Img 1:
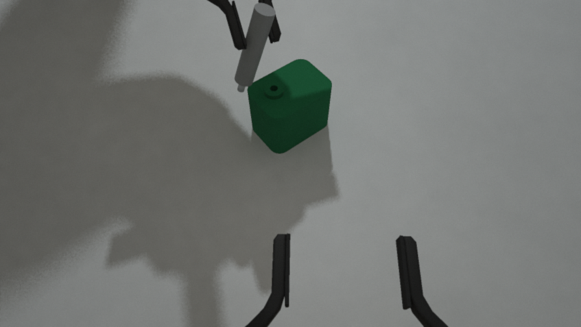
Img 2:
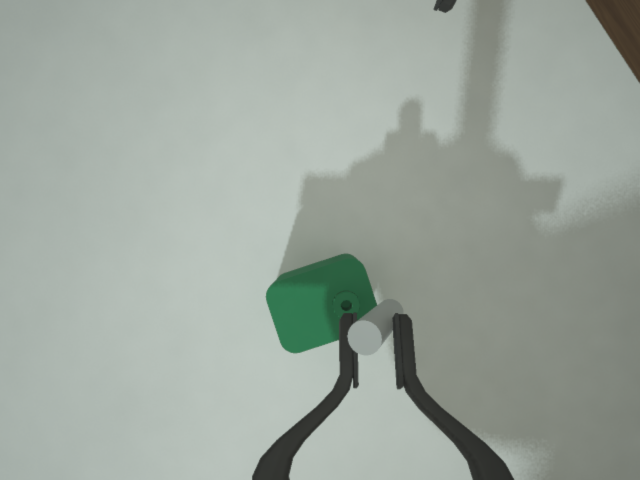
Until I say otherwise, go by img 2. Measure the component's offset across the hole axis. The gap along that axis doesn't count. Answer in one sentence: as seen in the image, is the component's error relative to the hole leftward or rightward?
Its error is rightward.

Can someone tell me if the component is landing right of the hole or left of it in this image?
It's landing right of it.

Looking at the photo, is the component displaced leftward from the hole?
No

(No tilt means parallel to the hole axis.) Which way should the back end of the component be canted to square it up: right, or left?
It should be canted right.

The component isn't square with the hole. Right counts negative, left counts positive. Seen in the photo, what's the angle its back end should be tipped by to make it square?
-20°

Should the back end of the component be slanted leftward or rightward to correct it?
It should be slanted rightward.
